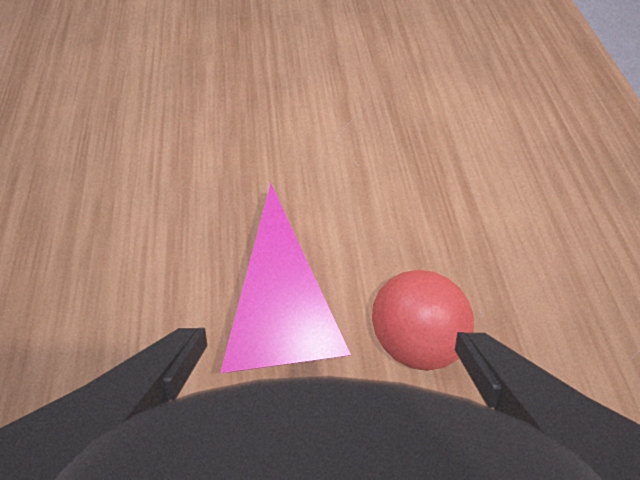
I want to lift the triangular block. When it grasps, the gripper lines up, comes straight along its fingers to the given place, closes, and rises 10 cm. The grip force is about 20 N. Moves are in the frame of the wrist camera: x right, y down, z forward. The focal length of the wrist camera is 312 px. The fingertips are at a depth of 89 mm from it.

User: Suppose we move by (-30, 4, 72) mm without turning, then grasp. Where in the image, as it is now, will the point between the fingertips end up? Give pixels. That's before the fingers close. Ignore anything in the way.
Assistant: (268, 301)

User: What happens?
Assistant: It slips out as the fingers close.

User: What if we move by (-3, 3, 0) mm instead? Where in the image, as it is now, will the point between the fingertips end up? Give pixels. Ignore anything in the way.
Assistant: (317, 347)

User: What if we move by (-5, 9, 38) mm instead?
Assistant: (313, 331)
